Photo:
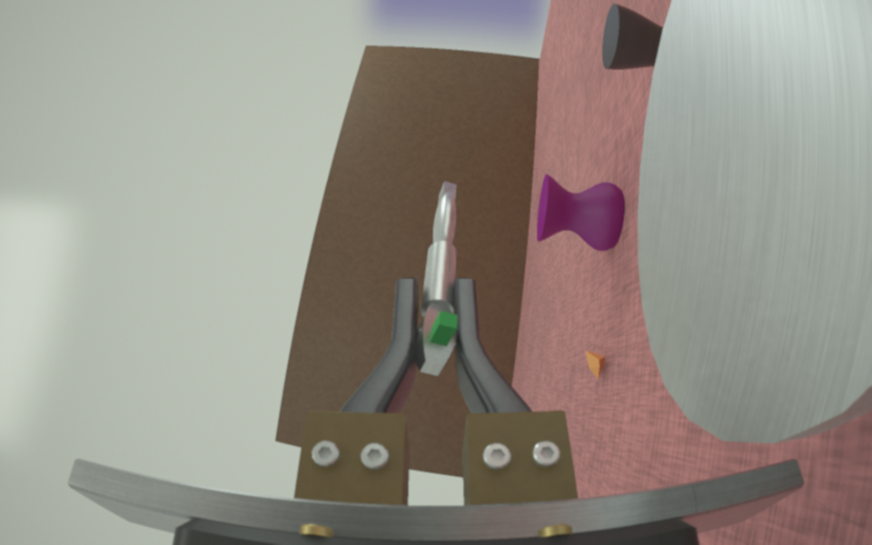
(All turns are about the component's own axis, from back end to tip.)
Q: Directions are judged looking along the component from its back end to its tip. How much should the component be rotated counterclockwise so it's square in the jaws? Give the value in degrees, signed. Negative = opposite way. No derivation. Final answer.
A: 18
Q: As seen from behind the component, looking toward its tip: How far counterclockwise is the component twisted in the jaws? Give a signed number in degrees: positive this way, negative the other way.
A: -18
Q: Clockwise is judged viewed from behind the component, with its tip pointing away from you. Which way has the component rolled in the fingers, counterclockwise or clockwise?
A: clockwise
